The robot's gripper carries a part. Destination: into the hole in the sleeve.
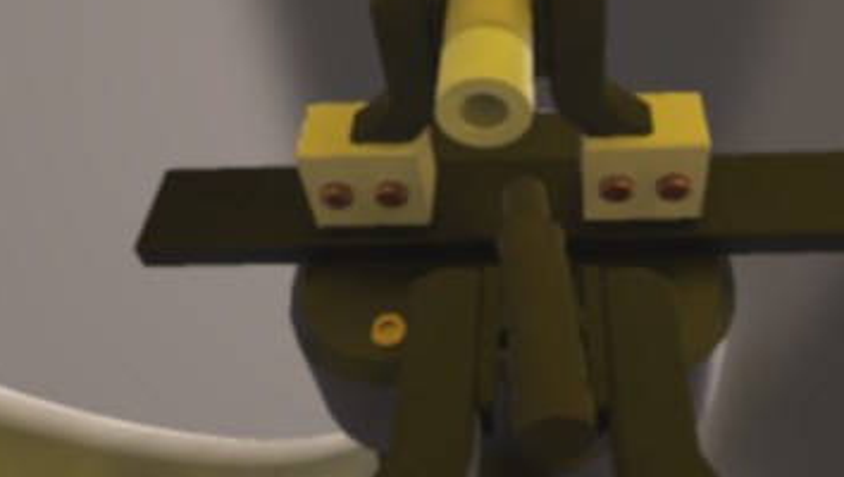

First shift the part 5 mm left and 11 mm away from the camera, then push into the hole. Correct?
Not yet. That move goes the wrong way. Swing the part's tail end 5° left and 7° away from the camera, pivoting on its tip. Move the part 5 mm left and 11 mm toward the camera. Then guide it straight in.
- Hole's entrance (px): [483, 113]
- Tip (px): [523, 191]
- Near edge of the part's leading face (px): [524, 176]
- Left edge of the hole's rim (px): [458, 112]
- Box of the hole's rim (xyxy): [458, 95, 508, 131]
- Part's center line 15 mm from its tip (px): [537, 299]
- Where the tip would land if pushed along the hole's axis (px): [523, 179]
